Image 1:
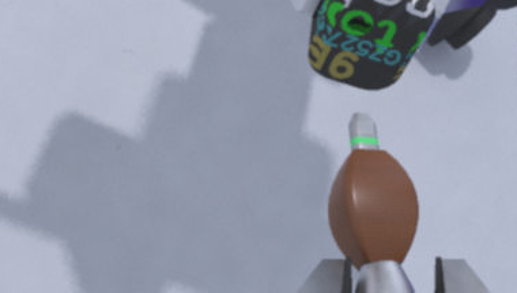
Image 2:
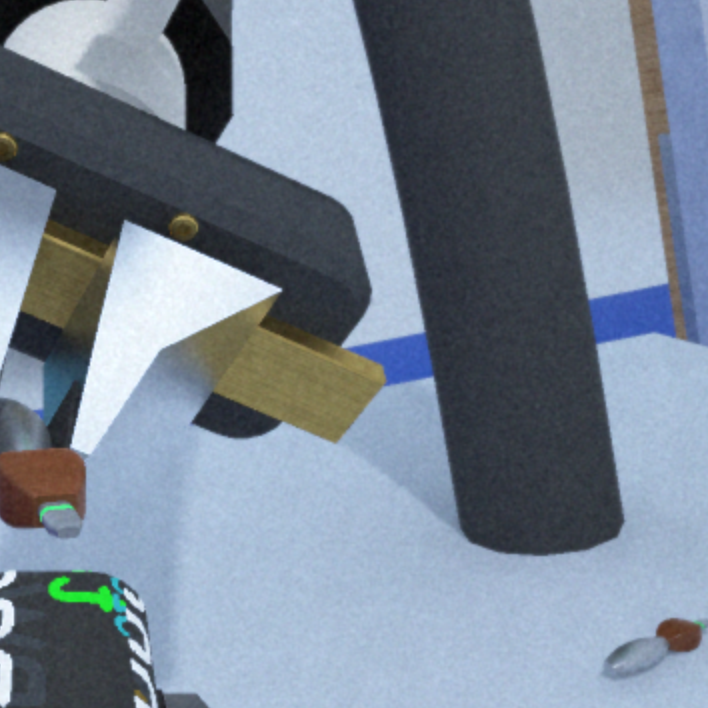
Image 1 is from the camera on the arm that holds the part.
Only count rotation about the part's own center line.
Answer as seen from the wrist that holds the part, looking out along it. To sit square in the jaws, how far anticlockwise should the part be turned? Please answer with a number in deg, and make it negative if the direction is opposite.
24
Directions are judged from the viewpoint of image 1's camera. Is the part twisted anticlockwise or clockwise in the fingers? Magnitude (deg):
24° clockwise
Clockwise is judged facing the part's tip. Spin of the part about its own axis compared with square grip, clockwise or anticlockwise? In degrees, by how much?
24° anticlockwise
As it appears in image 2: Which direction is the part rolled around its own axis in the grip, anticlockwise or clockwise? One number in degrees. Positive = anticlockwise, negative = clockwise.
24
